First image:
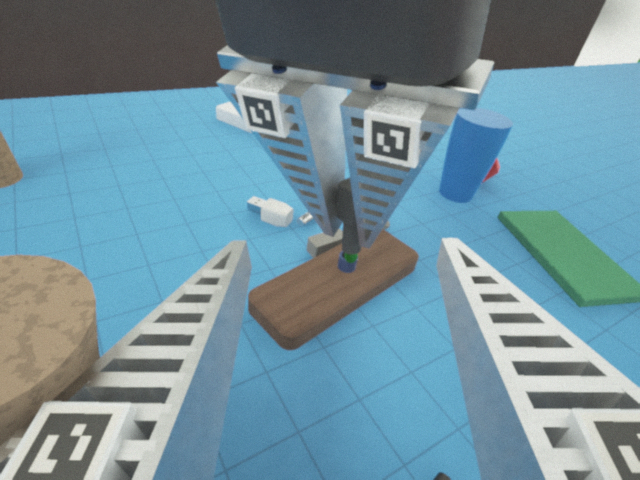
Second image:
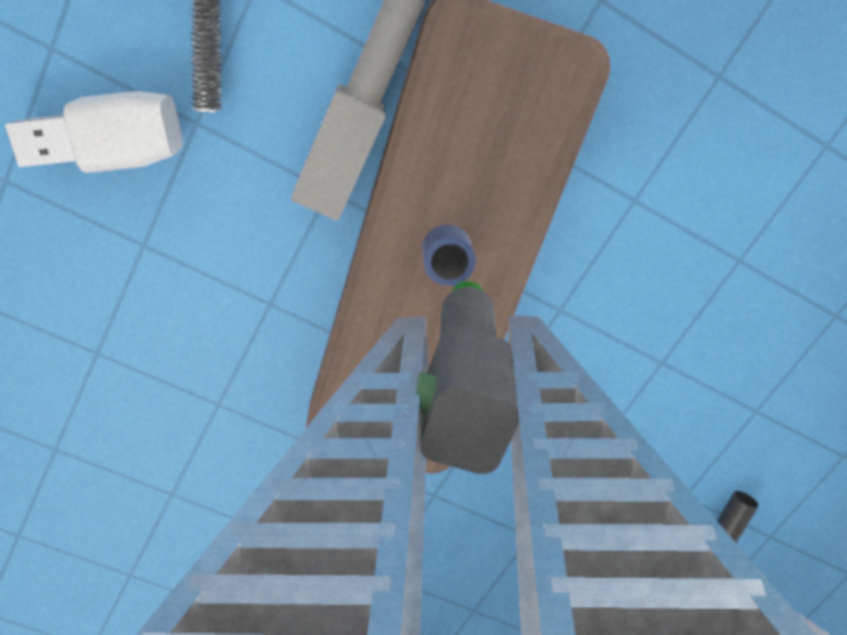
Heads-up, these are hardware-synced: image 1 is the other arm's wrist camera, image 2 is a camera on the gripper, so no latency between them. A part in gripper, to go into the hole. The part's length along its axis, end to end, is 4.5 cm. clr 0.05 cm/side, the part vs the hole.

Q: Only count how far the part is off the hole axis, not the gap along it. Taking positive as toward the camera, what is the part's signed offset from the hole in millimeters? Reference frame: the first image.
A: +6 mm
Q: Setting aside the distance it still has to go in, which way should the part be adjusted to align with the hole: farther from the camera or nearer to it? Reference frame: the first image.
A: Farther
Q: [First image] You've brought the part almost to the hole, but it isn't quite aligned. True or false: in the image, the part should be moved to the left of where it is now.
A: True
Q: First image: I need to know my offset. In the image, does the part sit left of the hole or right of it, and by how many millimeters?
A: Right of it, 1 mm
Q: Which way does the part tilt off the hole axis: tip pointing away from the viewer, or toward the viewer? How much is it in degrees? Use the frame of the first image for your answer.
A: 1.4° away
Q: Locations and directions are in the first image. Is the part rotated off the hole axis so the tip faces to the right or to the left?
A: Right
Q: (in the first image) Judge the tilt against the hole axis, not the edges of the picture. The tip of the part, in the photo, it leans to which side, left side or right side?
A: right
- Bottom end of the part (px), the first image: (350, 259)
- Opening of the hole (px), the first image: (348, 255)
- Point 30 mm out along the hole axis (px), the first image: (358, 209)
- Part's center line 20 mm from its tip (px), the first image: (352, 228)
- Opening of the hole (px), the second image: (449, 261)
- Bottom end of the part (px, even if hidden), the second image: (467, 292)
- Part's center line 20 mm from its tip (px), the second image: (468, 344)
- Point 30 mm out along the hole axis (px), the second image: (465, 328)
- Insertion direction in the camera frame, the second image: [-0.05, -0.42, 0.91]
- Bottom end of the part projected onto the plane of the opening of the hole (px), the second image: (466, 287)
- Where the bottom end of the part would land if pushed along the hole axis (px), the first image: (349, 263)
